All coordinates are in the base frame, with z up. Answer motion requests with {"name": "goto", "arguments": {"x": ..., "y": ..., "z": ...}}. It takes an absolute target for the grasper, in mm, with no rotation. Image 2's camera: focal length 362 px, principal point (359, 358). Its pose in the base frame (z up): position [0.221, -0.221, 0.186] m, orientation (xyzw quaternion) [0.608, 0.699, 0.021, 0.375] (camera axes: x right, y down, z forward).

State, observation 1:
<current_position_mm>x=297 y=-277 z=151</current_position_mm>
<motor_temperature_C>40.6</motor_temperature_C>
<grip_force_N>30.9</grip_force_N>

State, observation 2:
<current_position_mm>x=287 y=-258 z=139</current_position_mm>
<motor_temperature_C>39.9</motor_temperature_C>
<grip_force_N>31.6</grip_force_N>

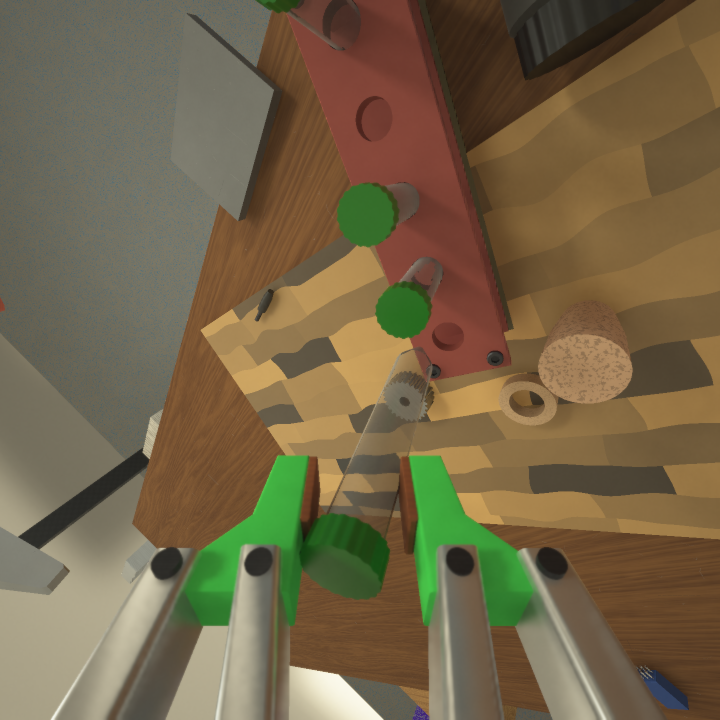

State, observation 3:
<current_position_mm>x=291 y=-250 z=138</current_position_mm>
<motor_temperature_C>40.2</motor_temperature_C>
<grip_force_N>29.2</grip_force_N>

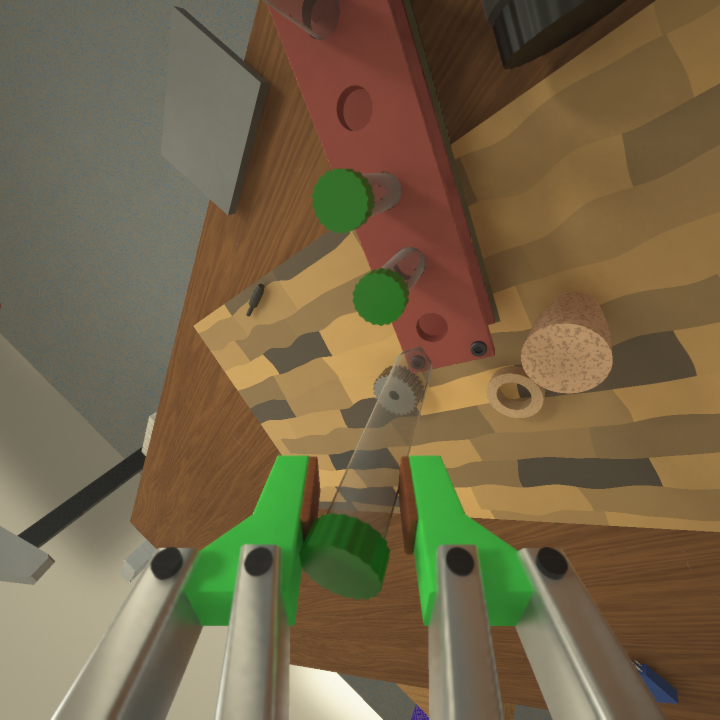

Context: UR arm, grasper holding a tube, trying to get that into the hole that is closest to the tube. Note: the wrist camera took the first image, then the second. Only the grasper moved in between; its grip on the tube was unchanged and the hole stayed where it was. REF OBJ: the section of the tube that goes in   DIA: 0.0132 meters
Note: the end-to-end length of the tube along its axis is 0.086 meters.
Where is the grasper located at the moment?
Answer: x=291 y=-250 z=138

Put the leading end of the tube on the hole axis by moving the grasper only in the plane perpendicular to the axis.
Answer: {"name": "goto", "arguments": {"x": 292, "y": -249, "z": 138}}

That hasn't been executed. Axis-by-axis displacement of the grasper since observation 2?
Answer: x=4 y=8 z=-1
